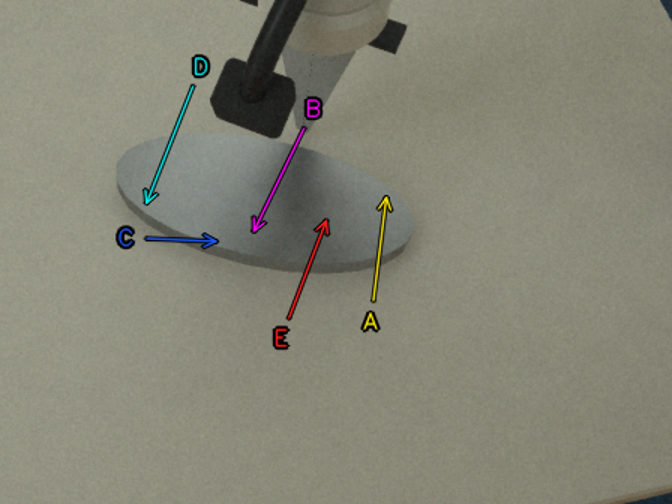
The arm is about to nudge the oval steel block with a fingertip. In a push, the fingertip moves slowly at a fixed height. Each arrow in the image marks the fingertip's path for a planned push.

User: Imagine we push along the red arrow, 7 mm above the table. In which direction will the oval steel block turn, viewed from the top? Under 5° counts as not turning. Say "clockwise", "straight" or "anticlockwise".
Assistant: anticlockwise
